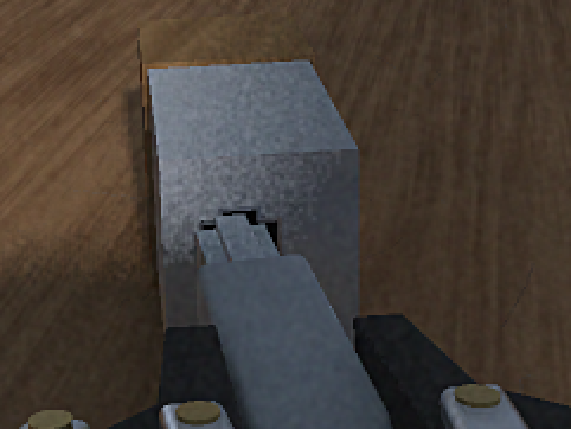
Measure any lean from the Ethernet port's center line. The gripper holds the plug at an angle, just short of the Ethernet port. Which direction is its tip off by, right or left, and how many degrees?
Left, 5.3 degrees
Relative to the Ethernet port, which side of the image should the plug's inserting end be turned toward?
Right
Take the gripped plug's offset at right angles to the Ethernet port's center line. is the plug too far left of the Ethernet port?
yes
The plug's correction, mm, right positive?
2 mm
